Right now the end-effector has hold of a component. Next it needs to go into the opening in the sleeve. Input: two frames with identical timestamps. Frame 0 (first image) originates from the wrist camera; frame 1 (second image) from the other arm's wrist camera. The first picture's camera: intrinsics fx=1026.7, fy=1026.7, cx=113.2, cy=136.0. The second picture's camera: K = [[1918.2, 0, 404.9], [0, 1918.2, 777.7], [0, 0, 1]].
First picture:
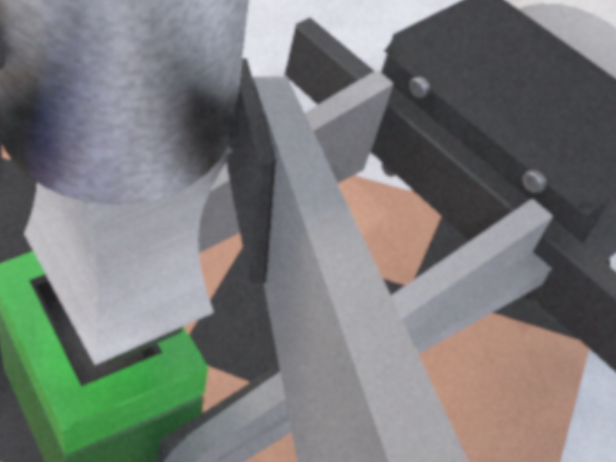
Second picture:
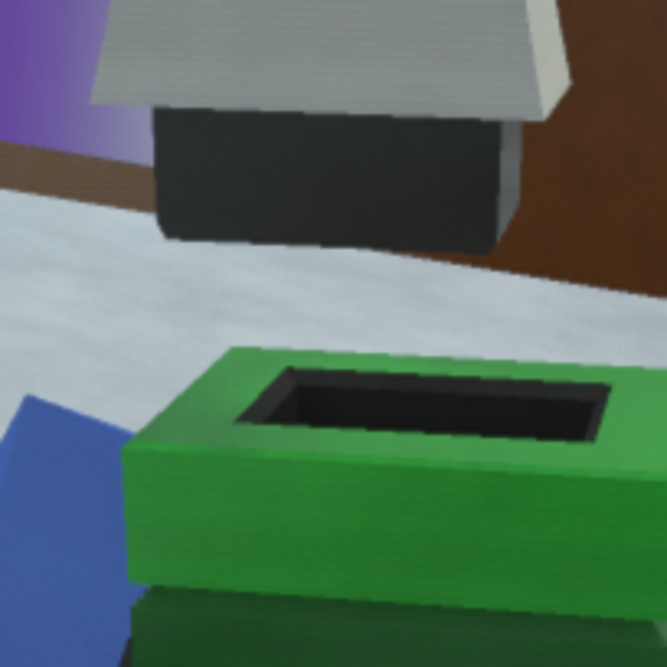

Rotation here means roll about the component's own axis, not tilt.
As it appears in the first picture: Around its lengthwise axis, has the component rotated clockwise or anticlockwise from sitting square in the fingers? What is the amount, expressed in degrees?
Anticlockwise, 26 degrees
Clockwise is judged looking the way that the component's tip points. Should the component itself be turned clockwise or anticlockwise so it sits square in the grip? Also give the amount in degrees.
Clockwise, 26 degrees
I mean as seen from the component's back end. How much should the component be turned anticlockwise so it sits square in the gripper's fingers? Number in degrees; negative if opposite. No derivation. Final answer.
-26
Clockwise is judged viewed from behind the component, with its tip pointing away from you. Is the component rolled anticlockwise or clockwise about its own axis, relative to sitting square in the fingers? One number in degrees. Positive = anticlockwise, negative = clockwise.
26
